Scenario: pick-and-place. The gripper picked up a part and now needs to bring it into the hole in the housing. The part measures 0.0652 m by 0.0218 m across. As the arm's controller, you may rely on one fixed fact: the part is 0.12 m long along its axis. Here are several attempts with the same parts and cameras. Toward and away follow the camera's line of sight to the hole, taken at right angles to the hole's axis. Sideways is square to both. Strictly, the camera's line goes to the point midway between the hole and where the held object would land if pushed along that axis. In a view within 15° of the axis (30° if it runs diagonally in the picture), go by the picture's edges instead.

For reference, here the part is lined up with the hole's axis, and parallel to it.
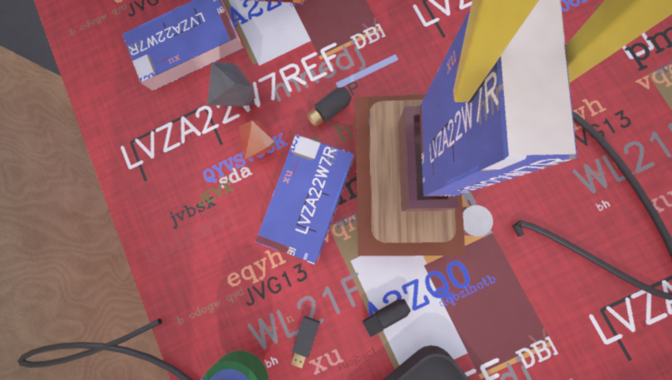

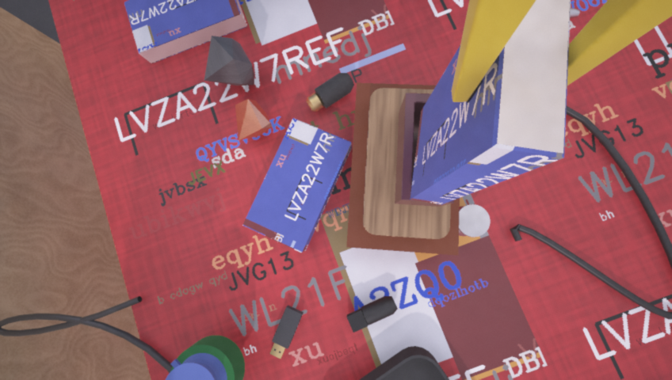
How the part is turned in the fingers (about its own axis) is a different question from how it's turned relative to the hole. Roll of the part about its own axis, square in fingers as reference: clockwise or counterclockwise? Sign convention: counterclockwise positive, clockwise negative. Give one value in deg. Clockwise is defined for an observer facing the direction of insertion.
-10
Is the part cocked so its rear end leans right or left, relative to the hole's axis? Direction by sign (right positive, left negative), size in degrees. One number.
+3
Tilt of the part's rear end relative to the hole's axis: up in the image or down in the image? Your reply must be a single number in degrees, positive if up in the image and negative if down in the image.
+3
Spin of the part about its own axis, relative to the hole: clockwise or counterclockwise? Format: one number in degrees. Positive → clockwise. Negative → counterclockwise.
+5
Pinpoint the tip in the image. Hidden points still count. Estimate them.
(430, 157)
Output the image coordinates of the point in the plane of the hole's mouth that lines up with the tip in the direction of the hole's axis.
(429, 158)
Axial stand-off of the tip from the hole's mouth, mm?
4 mm

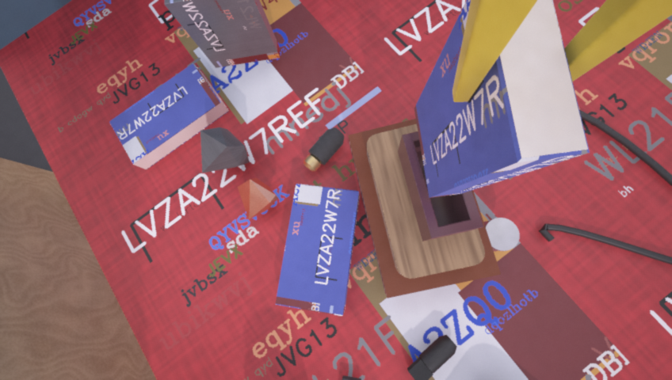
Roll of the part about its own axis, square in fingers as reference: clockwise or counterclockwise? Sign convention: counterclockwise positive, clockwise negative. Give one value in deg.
+7
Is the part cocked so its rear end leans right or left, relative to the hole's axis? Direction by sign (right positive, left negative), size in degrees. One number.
+2
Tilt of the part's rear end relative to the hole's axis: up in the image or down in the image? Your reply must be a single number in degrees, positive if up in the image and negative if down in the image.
-6
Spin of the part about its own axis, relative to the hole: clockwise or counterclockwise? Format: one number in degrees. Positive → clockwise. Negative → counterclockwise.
+5
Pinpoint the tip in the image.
(436, 150)
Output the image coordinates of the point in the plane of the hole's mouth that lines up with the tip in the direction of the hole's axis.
(433, 155)
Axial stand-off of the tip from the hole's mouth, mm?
11 mm

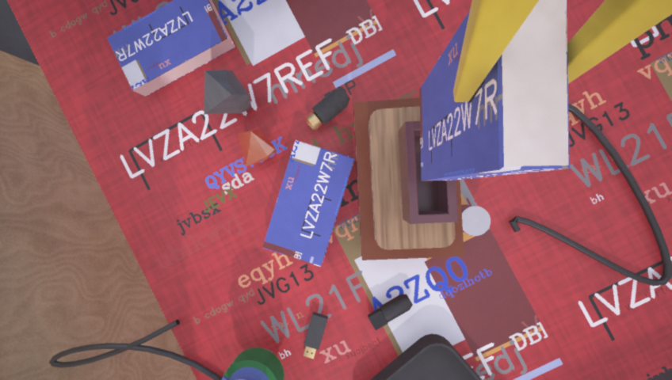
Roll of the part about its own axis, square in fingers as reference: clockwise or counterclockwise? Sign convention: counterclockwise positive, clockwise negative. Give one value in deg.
0
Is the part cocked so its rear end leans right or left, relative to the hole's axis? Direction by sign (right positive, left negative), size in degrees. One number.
0
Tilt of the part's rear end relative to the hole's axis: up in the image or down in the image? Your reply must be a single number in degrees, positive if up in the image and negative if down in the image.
0
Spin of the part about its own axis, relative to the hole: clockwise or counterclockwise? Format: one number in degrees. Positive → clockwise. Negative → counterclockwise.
+2
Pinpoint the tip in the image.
(435, 134)
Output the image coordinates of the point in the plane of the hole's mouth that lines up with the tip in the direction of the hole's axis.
(428, 139)
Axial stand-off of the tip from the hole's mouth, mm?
Hard to tell when looking along the axis: about 4 to 30 mm. A side view would help.

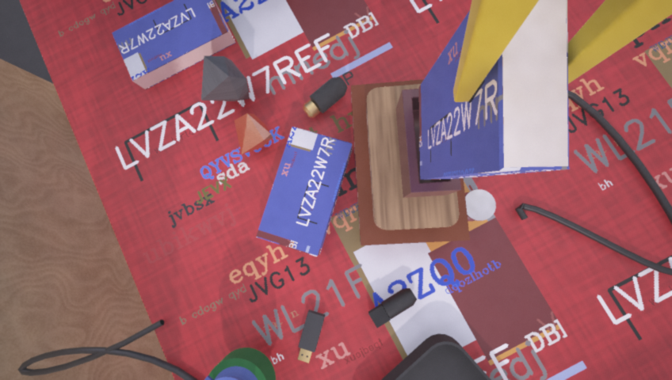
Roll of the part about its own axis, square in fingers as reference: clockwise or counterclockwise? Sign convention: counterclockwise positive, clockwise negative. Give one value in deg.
0
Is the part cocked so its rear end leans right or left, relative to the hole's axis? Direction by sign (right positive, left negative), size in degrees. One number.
+1
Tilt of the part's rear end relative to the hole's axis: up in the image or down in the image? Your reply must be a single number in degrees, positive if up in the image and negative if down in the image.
-7
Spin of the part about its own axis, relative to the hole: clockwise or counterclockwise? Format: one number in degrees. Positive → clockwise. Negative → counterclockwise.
+2
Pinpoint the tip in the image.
(434, 133)
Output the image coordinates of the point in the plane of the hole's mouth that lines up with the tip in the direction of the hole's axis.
(430, 138)
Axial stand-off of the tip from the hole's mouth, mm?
12 mm

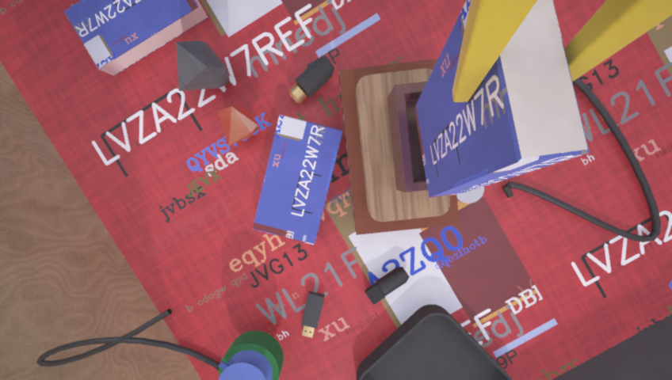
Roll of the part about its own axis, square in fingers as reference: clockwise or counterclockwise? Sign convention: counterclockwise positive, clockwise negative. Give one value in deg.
+7
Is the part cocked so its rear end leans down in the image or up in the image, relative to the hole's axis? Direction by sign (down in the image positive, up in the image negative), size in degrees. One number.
-10
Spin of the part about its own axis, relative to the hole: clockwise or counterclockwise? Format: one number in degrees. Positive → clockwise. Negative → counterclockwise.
-2
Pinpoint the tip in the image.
(436, 150)
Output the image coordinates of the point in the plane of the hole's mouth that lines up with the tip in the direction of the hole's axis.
(431, 151)
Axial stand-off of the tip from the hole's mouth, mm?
Hard to tell from this far: about 0 to 20 mm. A closer look would help.

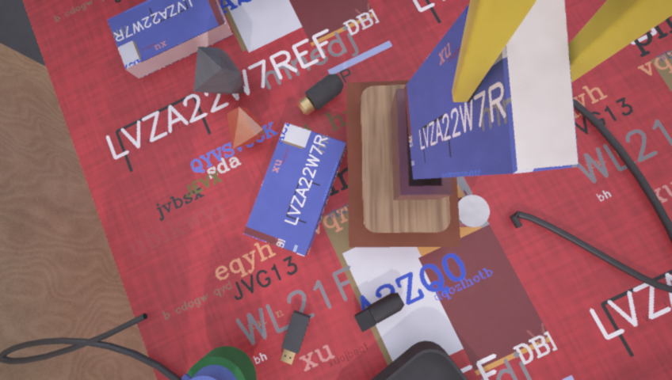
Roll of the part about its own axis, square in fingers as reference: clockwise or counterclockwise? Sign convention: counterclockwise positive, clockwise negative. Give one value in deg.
+5
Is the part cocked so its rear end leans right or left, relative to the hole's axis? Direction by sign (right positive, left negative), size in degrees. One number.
+5
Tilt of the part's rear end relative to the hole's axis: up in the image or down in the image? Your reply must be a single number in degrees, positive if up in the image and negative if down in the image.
-8
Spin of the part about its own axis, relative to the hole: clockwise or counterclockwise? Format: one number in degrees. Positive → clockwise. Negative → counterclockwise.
-5
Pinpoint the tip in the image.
(423, 132)
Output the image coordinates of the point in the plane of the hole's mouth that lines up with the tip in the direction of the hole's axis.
(421, 134)
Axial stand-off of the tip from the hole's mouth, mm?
6 mm

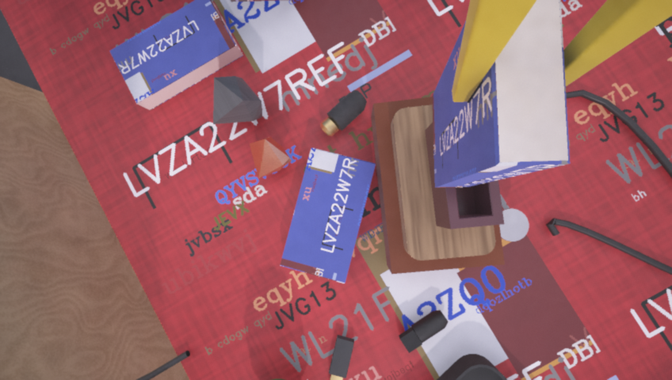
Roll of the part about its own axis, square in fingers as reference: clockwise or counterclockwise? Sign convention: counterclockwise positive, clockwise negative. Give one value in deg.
0
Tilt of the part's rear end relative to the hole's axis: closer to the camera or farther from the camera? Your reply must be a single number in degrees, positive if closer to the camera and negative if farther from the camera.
+5
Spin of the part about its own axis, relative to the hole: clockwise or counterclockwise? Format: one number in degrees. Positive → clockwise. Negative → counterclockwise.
+5
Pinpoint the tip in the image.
(449, 141)
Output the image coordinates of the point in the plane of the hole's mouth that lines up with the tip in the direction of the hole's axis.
(448, 141)
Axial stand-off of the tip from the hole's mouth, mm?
1 mm
